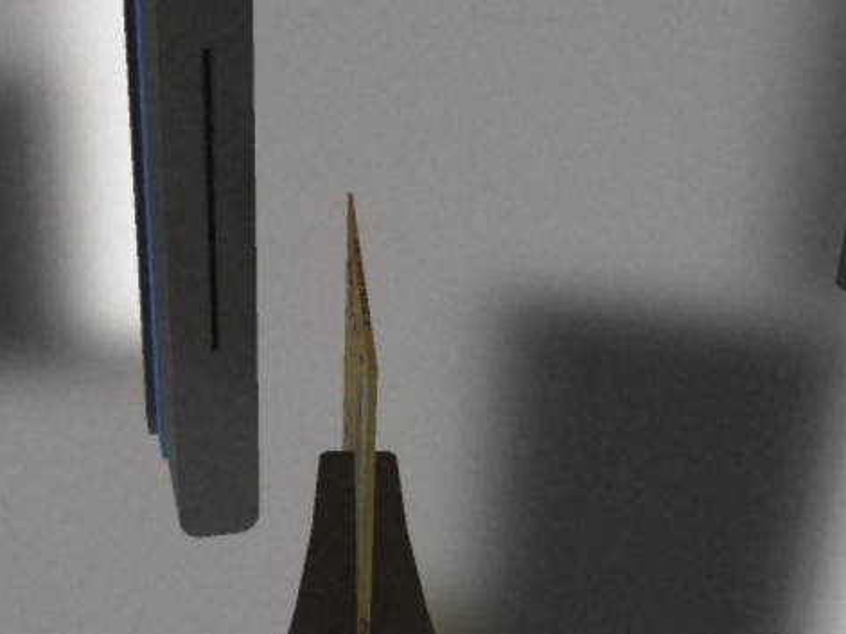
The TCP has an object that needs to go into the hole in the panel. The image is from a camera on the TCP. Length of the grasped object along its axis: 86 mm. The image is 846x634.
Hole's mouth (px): [211, 207]
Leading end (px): [347, 336]
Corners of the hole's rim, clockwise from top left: [203, 55], [210, 55], [218, 344], [212, 344]
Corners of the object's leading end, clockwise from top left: [347, 200], [352, 200], [346, 460], [342, 460]
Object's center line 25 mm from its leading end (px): [350, 387]
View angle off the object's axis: 19°
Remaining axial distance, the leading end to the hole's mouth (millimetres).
Can't tell exactly when looking along the axis: probably 0 to 18 mm. A side view would help.
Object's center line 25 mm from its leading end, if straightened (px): [385, 385]
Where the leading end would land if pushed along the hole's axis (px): [336, 323]
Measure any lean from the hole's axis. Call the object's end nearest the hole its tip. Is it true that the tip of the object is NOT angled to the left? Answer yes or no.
yes
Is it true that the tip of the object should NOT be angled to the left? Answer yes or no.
no
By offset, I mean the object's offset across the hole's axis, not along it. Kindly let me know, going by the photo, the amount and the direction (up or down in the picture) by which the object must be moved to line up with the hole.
Up, 24.1 mm
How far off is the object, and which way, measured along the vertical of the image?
24.1 mm toward the bottom
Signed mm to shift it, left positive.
23.0 mm
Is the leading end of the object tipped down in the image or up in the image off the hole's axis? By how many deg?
0°
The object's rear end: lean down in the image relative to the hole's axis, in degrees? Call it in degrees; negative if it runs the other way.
0
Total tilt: 13°
